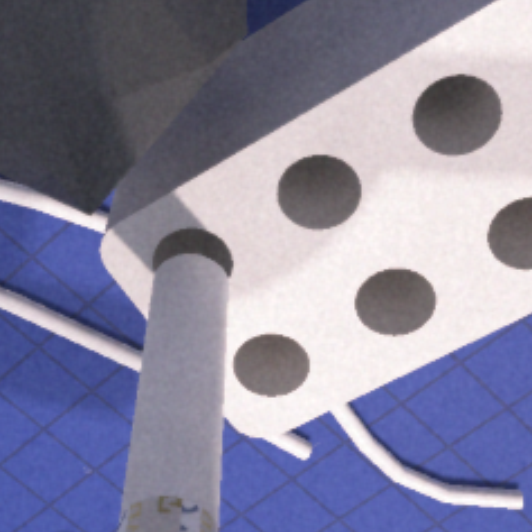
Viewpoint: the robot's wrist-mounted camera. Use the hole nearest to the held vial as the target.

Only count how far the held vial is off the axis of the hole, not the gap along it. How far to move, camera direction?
1.3 mm toward the camera.

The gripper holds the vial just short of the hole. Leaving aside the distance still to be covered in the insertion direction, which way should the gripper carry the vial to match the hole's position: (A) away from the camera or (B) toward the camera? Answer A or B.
B

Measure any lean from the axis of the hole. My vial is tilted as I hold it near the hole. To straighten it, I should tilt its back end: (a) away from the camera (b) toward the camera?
b
